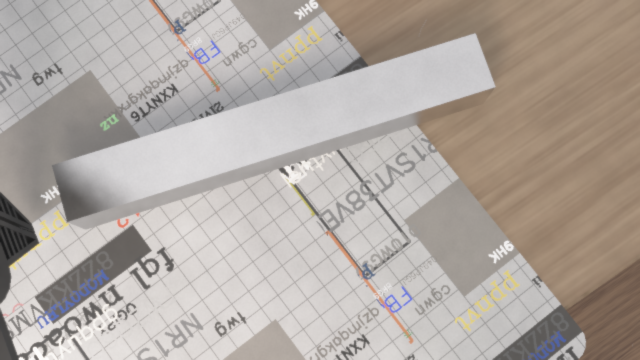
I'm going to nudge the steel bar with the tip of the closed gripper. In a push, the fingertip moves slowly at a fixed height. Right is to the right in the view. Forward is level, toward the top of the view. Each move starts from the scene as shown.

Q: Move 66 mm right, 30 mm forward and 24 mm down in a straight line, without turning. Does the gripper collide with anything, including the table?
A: Yes

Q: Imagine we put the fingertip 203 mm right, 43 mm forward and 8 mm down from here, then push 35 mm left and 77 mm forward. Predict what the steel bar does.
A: It slides, and turns counterclockwise by about 30° (seen from above).

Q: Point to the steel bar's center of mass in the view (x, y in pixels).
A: [277, 133]

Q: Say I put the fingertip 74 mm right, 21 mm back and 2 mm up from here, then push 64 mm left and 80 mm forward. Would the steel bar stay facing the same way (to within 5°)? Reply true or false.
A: false

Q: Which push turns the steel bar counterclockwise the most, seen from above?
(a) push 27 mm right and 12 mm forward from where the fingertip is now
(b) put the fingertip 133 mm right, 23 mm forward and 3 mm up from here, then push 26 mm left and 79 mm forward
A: (b)

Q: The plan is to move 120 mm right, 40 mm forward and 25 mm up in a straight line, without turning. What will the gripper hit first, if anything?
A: The steel bar

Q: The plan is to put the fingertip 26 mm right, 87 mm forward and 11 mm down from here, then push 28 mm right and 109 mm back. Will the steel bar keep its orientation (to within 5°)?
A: No.

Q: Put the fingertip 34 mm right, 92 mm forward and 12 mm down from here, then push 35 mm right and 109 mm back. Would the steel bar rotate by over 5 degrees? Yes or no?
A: Yes
